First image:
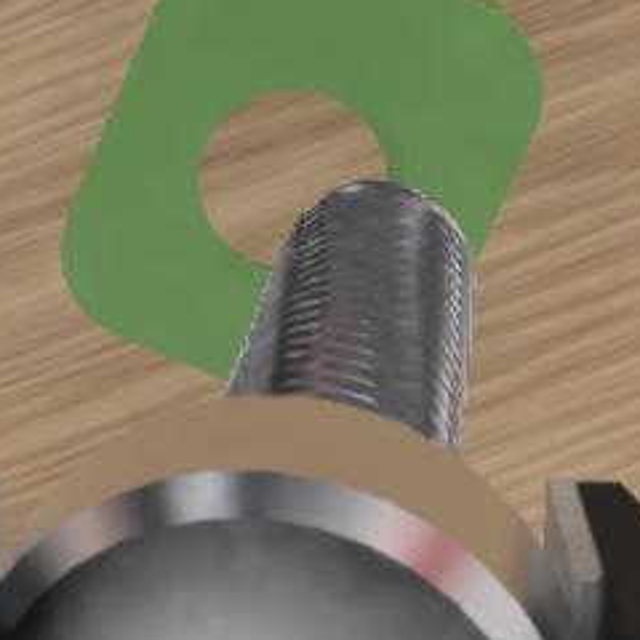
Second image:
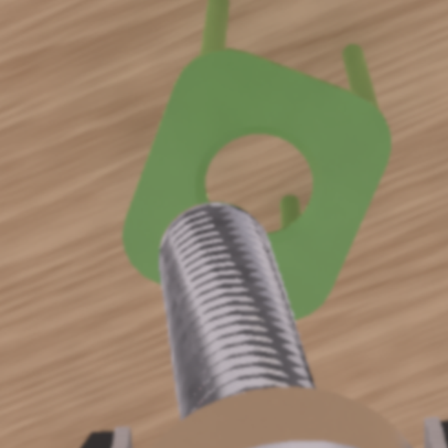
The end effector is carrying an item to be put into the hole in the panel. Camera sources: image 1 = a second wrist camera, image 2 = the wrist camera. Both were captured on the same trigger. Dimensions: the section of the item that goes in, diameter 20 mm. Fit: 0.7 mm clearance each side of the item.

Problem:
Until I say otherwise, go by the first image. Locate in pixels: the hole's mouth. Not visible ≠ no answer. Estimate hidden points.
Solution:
(292, 184)

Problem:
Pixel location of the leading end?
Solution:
(377, 273)

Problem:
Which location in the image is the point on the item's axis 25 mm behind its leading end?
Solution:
(356, 360)

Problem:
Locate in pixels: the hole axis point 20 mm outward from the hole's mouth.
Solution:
(294, 239)

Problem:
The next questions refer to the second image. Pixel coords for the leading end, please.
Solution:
(213, 251)

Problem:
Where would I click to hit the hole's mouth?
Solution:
(259, 187)

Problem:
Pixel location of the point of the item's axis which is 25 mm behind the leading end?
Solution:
(227, 313)

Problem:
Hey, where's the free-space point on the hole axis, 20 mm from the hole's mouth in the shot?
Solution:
(259, 225)

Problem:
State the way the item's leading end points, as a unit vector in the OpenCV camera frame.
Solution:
[-0.15, -0.41, 0.90]

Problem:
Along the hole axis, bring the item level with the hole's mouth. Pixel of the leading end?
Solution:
(218, 189)

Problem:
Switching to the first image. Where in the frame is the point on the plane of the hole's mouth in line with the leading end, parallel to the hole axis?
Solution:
(364, 183)

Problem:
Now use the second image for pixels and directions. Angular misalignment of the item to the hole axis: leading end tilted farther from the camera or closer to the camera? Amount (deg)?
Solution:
0°

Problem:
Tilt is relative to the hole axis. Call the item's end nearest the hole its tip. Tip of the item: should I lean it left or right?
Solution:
Right.

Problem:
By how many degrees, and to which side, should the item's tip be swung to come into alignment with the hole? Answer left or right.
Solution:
7 degrees, right

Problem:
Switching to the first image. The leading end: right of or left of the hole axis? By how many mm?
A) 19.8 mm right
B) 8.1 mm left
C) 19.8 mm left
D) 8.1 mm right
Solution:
D

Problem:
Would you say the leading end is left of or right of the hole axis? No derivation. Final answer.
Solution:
Right
